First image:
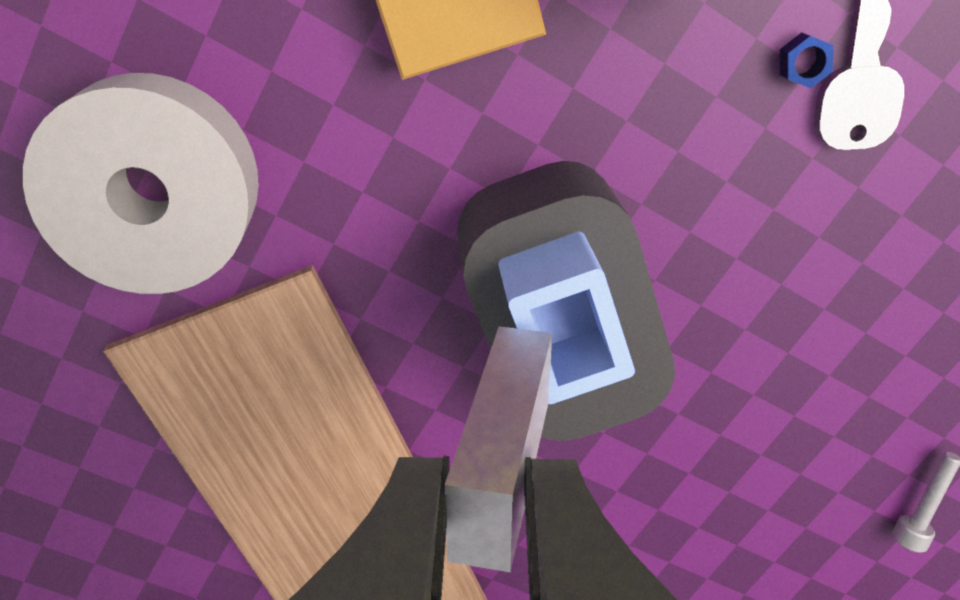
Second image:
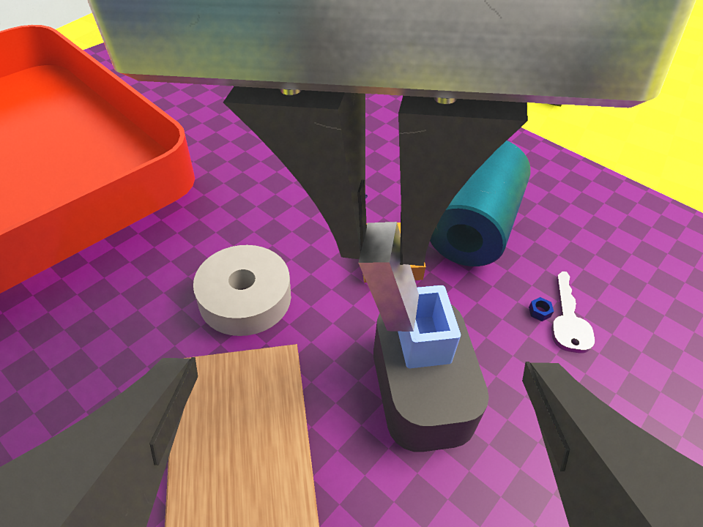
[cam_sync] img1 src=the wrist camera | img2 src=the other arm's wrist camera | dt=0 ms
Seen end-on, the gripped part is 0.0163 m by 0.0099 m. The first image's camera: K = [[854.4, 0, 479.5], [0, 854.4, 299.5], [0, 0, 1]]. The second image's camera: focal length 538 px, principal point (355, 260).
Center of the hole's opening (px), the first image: (573, 339)
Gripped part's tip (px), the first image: (524, 365)
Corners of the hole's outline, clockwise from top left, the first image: (529, 309), (589, 288), (615, 367), (558, 386)
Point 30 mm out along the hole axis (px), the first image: (607, 430)
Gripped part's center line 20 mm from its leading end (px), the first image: (504, 434)
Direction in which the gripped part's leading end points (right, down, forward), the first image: [0.21, -0.52, 0.83]
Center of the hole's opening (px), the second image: (429, 312)
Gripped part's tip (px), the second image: (403, 312)
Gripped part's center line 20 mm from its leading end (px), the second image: (392, 281)
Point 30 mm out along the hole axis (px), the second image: (441, 259)
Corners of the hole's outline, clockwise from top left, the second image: (408, 295), (438, 292), (450, 330), (419, 333)
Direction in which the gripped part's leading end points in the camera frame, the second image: [0.26, 0.61, 0.75]
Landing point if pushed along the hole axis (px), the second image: (402, 316)
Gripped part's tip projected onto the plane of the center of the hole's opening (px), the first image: (522, 358)
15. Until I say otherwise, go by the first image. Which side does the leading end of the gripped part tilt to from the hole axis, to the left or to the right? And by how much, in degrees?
18° right
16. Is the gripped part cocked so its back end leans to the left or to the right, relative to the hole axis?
Left
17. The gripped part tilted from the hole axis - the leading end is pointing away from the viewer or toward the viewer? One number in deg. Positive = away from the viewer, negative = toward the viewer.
-1
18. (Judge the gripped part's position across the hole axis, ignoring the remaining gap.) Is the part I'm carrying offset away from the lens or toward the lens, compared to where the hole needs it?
It's offset away from the lens.
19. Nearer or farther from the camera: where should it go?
nearer
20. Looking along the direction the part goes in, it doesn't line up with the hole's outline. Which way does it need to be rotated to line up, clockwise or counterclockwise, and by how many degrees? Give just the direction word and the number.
counterclockwise 20
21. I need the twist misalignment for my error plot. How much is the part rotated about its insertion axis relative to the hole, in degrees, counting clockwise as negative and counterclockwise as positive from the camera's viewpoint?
-20°
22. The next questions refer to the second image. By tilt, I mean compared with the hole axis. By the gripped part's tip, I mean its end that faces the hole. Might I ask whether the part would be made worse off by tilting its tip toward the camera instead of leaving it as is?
No
